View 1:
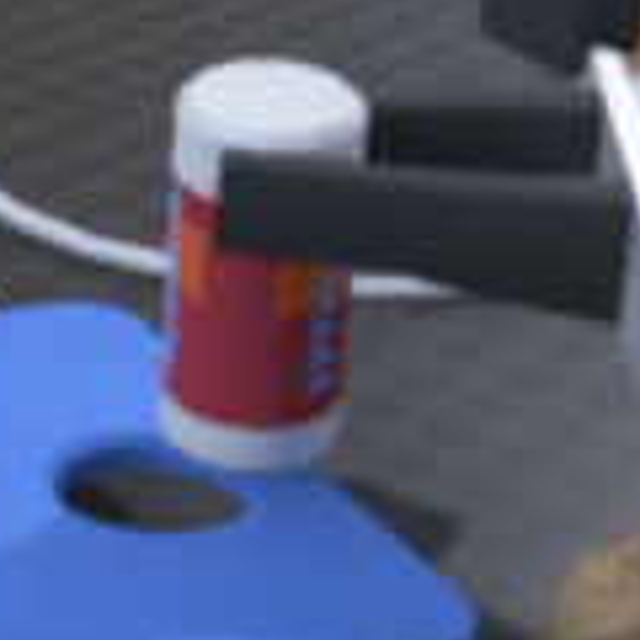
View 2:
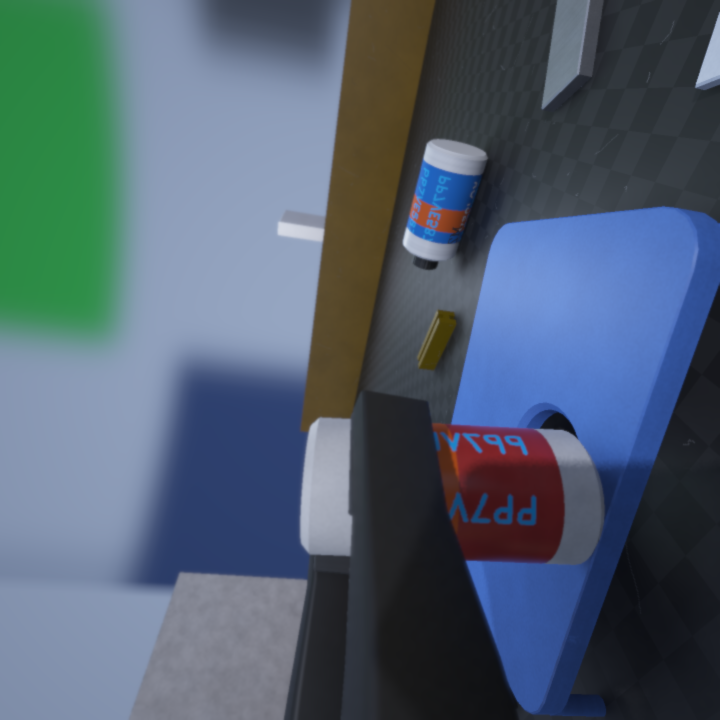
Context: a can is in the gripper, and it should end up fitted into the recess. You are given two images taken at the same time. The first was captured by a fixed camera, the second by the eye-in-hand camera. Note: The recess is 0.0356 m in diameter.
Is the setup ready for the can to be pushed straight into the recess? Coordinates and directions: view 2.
Not yet. Tilt the can's rear end 3° toward the top of the picture and 6° to the near side, pivoting on its leading end. Move the can 7 mm toward the top of the picture and 20 mm to the far side. Then push it straight in.
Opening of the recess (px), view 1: (154, 480)
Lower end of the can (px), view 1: (249, 430)
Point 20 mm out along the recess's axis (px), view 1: (161, 378)
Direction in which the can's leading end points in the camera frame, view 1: [-0.06, 0.88, 0.47]
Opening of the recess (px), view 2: (541, 466)
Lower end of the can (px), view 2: (569, 494)
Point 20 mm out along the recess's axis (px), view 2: (480, 460)
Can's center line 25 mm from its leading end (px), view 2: (474, 490)
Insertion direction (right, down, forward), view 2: [0.99, 0.12, 0.12]
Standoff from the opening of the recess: 4 mm
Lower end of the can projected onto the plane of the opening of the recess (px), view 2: (585, 495)
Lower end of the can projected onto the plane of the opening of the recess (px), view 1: (247, 452)

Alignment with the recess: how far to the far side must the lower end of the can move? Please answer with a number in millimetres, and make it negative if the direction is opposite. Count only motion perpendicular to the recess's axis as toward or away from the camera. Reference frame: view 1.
-14

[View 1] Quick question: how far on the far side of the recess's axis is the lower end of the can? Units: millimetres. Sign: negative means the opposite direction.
14
